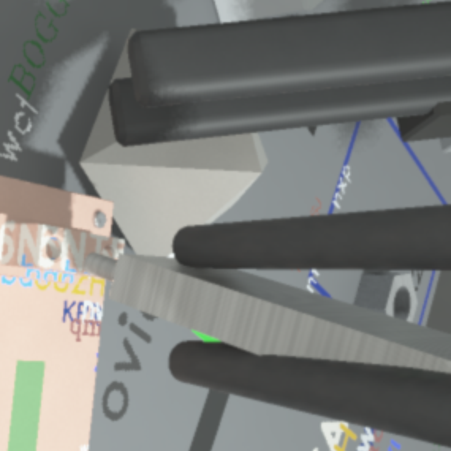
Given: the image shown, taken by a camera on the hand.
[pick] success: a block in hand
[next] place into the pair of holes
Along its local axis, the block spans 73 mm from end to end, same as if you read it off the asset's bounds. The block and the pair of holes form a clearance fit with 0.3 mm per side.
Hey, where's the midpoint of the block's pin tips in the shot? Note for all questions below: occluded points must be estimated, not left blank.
[116, 263]
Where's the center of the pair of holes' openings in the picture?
[83, 252]
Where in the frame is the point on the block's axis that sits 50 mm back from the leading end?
[345, 340]
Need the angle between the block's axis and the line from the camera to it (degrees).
52°
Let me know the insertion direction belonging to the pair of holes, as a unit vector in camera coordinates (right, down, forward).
[-0.68, -0.06, 0.73]
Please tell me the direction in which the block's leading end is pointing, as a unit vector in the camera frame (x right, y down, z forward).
[-0.68, -0.27, 0.69]
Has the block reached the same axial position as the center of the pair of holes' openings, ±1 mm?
no
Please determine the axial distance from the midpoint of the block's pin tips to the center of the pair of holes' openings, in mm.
11.7 mm
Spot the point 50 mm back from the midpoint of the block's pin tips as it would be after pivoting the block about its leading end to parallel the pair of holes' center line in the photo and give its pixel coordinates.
[351, 276]
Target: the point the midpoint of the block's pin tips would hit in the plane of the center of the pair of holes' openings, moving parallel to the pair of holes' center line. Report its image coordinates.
[74, 261]
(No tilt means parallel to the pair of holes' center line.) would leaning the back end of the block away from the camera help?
no
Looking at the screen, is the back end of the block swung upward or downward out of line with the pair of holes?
downward
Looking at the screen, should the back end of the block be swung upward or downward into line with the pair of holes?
upward
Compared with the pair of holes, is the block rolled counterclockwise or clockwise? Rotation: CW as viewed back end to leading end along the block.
counterclockwise
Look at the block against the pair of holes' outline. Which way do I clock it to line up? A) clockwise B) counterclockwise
A
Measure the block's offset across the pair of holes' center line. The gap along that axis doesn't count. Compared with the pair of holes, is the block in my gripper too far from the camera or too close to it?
It's too close to the camera.
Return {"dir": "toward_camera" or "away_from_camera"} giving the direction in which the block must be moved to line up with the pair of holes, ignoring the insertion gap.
{"dir": "away_from_camera"}
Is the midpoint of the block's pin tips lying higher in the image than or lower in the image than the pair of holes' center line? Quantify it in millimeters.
lower, 1.9 mm
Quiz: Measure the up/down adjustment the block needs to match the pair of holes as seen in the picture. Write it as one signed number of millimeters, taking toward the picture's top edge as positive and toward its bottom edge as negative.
+1.9 mm
